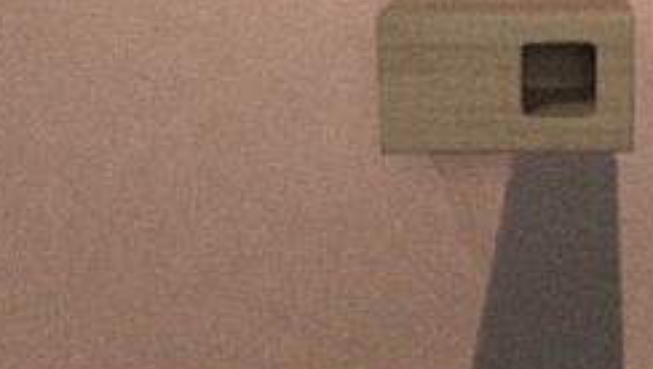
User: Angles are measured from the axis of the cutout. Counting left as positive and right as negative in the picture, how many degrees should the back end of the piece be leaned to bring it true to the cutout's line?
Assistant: -2°

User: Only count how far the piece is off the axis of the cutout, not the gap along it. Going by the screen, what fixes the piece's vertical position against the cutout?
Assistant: Bring it higher

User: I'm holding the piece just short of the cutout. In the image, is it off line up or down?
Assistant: down

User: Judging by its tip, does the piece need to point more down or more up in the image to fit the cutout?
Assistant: down
